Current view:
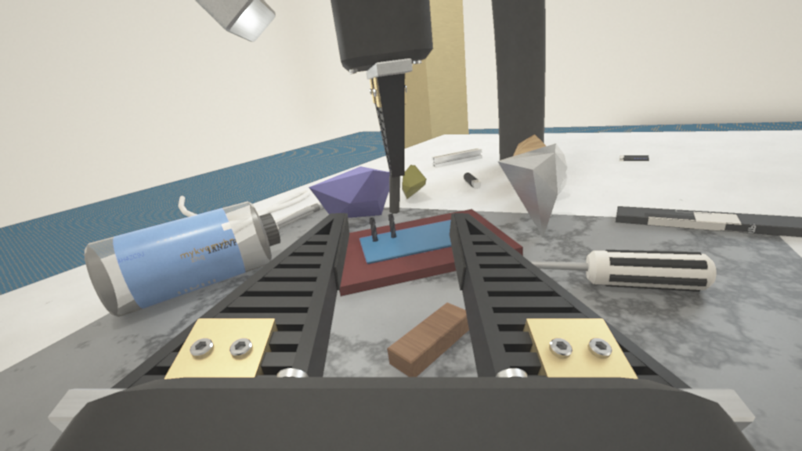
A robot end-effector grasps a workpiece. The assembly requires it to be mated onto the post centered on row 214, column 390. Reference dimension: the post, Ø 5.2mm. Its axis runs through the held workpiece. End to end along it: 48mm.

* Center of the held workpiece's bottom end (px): [394, 211]
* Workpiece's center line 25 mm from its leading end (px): [394, 181]
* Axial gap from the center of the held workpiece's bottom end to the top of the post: 7.5 mm
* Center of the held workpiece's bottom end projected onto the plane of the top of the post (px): [395, 220]

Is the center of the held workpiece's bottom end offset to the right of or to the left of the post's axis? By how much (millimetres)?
Right, 3.2 mm

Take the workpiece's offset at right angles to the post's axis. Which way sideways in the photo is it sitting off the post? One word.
right

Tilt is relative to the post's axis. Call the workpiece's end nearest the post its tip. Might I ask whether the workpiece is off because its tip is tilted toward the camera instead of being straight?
No

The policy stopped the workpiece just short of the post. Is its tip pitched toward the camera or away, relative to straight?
Its tip is pitched away from the camera.

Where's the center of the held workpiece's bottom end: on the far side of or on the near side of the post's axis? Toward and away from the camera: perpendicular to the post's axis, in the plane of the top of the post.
Near side

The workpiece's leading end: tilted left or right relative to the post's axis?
Left

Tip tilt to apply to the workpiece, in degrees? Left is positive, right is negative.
-8°
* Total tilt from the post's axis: 11 degrees
